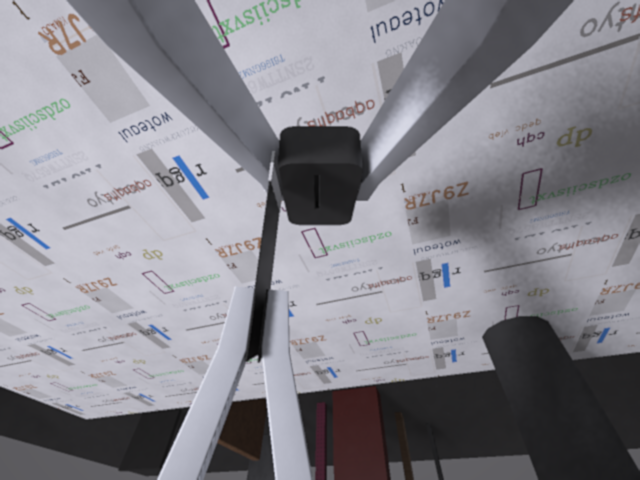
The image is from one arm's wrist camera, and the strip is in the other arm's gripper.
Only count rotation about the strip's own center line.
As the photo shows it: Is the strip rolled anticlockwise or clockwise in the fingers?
Anticlockwise

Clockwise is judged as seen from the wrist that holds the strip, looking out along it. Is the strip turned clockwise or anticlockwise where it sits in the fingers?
Anticlockwise
